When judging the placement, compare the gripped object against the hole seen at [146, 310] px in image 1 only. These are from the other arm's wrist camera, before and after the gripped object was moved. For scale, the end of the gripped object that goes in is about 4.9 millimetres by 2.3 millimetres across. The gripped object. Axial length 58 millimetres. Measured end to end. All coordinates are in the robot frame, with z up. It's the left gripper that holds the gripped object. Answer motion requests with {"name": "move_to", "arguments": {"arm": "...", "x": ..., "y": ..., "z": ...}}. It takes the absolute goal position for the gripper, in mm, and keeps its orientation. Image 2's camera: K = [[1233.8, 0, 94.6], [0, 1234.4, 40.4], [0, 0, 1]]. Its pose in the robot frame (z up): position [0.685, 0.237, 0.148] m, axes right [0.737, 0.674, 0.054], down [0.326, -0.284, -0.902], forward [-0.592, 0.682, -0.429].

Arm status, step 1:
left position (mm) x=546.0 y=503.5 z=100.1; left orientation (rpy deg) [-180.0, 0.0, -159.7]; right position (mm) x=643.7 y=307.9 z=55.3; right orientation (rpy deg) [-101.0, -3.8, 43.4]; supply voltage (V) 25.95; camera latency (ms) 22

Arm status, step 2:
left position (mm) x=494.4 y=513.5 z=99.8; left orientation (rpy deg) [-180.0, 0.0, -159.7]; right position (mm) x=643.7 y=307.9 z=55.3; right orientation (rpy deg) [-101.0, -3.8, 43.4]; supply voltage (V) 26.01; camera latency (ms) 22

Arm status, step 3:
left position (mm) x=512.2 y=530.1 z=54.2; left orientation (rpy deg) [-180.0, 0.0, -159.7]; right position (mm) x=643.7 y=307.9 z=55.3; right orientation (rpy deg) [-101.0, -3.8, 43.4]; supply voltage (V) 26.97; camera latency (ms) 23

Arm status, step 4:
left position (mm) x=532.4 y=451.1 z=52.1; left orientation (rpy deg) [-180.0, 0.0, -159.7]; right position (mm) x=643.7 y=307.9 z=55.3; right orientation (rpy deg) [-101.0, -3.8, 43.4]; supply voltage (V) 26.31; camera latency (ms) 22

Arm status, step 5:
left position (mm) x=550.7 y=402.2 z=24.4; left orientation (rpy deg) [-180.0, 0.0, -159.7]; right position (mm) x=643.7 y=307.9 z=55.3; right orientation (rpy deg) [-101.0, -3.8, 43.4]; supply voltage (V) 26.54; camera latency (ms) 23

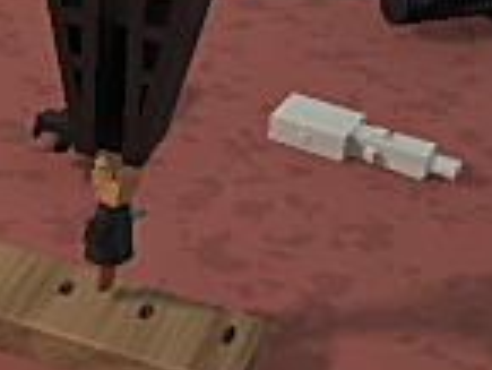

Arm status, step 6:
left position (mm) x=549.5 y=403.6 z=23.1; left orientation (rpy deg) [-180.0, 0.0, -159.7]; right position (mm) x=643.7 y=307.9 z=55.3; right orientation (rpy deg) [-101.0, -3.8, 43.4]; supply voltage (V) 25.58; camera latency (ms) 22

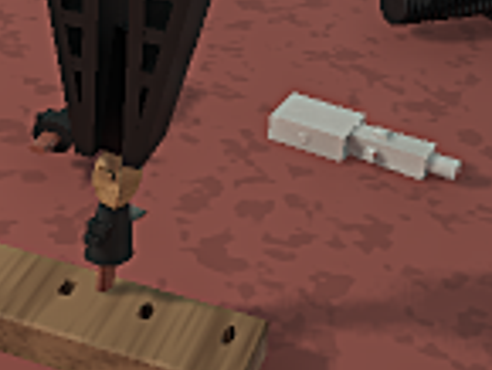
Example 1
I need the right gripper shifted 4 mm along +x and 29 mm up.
{"name": "move_to", "arguments": {"arm": "right", "x": 647.7, "y": 307.9, "z": 84.3}}

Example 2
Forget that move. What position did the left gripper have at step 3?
x=512.2 y=530.1 z=54.2

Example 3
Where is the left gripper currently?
x=549.5 y=403.6 z=23.1
